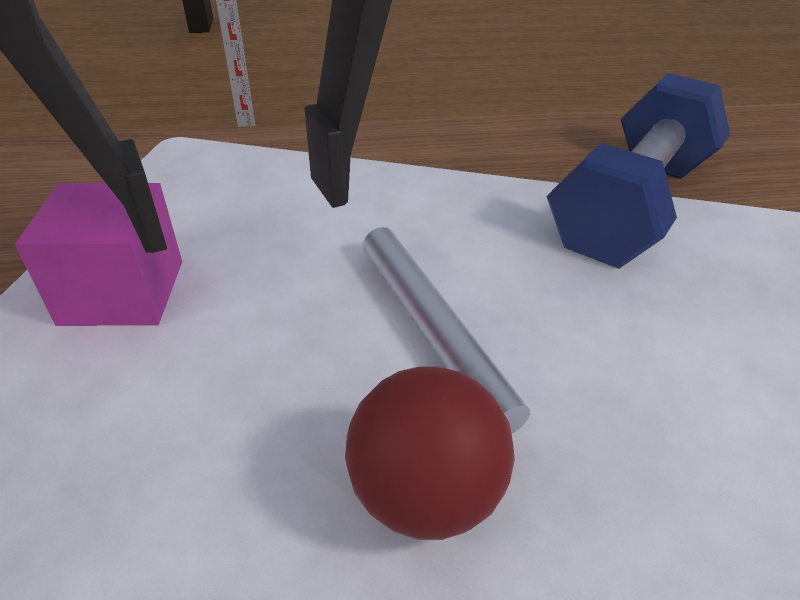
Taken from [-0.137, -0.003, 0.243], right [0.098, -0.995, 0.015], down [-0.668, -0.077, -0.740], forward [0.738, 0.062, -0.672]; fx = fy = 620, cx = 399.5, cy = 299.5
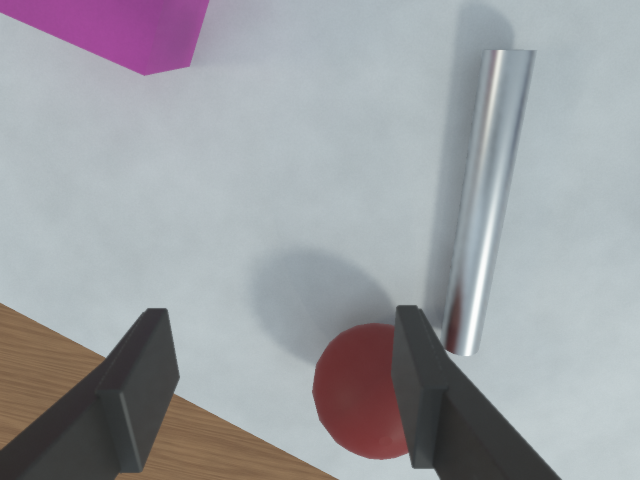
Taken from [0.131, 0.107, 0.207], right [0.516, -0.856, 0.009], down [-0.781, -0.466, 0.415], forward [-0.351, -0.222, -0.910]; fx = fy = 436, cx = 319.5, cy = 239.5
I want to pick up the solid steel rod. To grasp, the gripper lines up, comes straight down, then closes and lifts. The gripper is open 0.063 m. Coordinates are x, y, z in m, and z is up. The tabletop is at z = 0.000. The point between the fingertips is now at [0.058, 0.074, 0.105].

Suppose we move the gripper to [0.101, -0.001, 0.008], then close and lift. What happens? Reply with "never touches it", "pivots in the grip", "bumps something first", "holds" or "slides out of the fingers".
holds

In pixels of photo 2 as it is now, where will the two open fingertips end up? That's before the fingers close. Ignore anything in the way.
[408, 223] and [536, 222]
